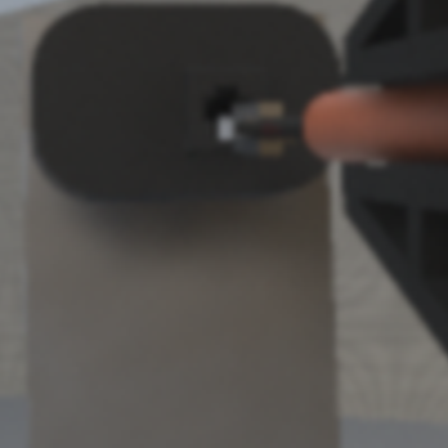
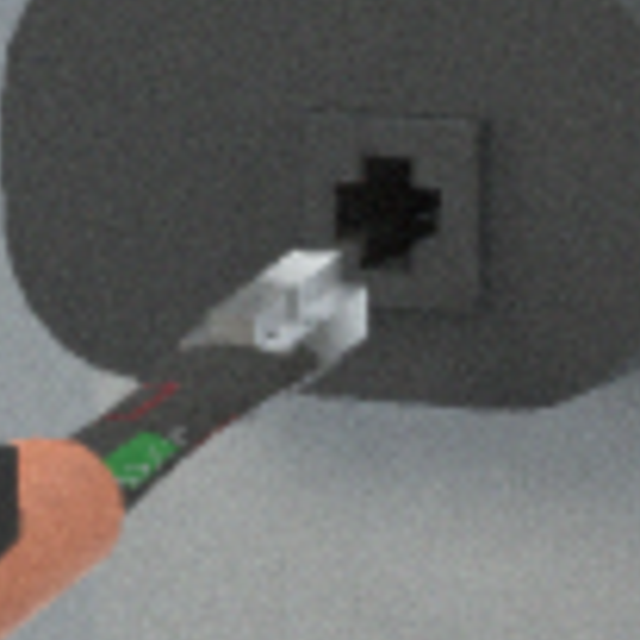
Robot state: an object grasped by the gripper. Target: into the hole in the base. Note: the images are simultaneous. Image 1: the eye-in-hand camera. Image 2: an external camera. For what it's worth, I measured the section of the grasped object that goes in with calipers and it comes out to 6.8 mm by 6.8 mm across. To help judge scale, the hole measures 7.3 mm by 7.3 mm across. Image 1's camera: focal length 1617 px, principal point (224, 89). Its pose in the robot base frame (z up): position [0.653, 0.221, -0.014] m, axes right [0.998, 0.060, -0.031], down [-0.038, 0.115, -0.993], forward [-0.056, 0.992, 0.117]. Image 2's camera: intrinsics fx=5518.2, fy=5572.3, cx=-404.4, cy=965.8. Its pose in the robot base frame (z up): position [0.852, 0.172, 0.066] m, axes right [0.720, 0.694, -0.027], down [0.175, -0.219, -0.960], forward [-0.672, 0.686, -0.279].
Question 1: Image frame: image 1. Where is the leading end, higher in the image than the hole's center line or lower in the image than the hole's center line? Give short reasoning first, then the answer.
Leading end at (242, 129), hole at (227, 109)
Gap along the axis ≈ 11.0 mm
Pushed straight in, it lands at (230, 136)
Its miss has a component of 26.7 px toward the bottom of the picture
Scale that way ≈ 6.6 px/mm
Offset = 26.7 / 6.6 = 4.0 mm
Answer: Lower
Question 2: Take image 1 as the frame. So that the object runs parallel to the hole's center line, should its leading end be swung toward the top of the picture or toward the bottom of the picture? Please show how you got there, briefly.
Leading end at (242, 129)
50 mm back along its center line: (353, 126)
If it were straight, that would be at (309, 87)
The difference has a component of 38.0 px toward the bottom of the picture
At about 8.74 px/mm, that's 38.0 / 8.74 = 4.3 mm
Its rear end leans asin(4.3 / 50) = 5° that way, so its leading end points toward the top of the picture
Answer: Down
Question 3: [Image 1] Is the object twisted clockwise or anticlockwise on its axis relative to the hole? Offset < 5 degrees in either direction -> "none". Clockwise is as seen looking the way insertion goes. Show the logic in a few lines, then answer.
Across its leading end, its midline runs from (241, 153) to (242, 106)
Matched to the hole, that would run from (242, 153) to (241, 106)
So it's rolled about 1° clockwise
Answer: none
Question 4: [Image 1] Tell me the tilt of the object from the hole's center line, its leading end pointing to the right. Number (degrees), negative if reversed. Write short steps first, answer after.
Leading end at (242, 129)
50 mm back along its center line: (353, 126)
If it were straight, that would be at (309, 87)
The difference has a component of 43.8 px to the right
At about 8.62 px/mm, that's 43.8 / 8.62 = 5.1 mm
Its rear end leans asin(5.1 / 50) = 6° that way, so its leading end points to the left
Answer: -6
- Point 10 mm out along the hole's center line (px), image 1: (237, 102)
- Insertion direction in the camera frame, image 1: [-0.14, 0.12, 0.98]
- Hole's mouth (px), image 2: (385, 215)
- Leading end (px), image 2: (318, 305)
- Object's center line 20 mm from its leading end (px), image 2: (206, 388)
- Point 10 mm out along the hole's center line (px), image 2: (319, 238)
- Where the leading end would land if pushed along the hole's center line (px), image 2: (390, 278)
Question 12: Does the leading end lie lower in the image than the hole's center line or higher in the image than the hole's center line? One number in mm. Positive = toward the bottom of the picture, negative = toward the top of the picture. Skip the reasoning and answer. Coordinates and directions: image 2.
3.9
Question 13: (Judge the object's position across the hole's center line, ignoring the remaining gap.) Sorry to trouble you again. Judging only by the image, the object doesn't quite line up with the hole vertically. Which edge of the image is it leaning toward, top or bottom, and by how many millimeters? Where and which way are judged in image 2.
Bottom, 3.9 mm
